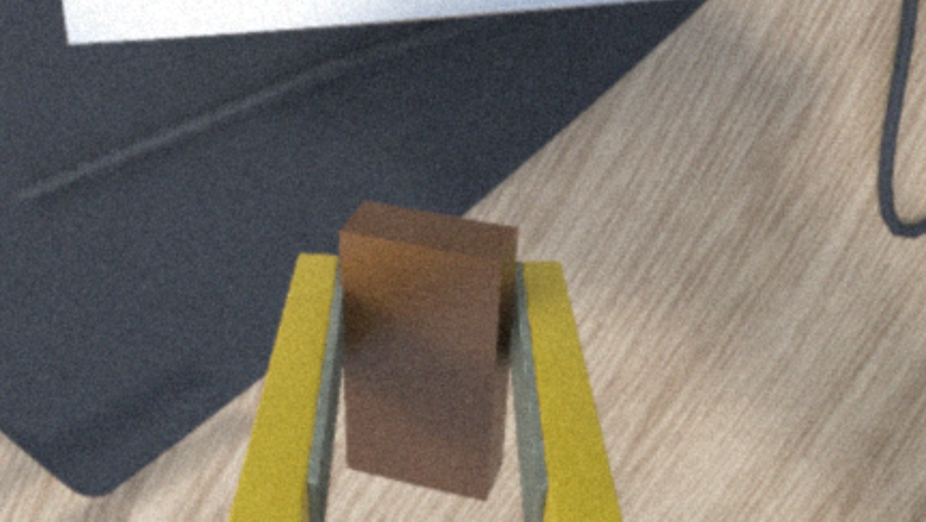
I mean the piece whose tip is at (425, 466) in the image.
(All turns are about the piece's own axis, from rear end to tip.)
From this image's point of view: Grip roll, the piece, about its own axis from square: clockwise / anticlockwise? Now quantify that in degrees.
18° clockwise
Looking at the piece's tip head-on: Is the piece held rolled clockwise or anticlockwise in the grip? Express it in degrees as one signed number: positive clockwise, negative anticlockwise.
-18
